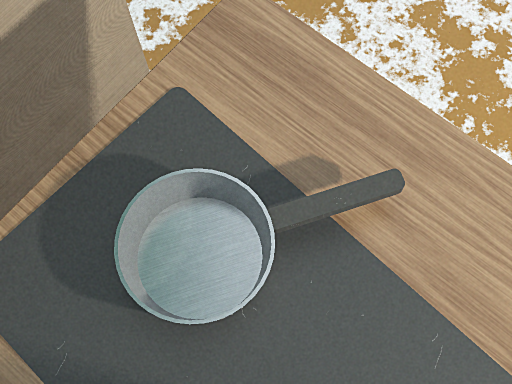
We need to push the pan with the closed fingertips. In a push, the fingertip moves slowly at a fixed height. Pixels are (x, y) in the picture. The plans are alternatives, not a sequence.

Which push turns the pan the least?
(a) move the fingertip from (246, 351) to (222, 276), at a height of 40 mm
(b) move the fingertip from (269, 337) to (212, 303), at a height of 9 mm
(a)

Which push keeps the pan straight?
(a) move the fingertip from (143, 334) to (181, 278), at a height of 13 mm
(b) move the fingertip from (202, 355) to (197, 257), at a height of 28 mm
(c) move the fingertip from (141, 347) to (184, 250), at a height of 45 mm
(a)

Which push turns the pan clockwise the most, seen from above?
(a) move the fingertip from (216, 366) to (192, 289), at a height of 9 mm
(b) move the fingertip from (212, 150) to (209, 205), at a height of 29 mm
(a)
